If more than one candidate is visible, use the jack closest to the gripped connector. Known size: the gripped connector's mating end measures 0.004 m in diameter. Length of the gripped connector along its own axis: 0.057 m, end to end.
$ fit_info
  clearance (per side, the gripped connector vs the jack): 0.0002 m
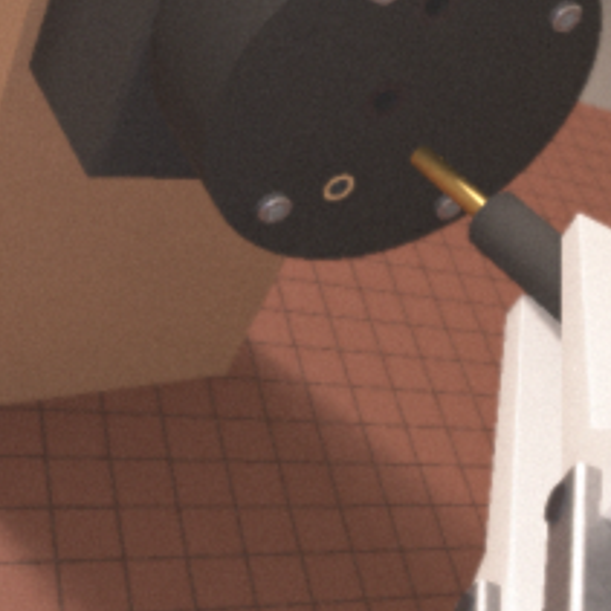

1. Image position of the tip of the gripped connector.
(418, 153)
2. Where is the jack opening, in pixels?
(385, 101)
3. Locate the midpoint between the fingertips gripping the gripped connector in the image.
(593, 291)
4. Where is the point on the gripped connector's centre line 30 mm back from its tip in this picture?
(544, 264)
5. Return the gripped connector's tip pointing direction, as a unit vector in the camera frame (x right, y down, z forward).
[-0.70, -0.62, 0.36]
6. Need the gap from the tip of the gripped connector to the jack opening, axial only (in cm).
1.2 cm
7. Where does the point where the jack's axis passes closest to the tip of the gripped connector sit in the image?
(420, 150)
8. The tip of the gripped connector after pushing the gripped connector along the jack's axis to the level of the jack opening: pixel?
(383, 104)
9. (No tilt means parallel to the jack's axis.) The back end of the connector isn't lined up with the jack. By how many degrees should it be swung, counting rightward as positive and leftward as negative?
-11°
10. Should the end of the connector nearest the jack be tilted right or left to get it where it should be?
right
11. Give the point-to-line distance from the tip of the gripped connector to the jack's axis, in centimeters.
0.1 cm
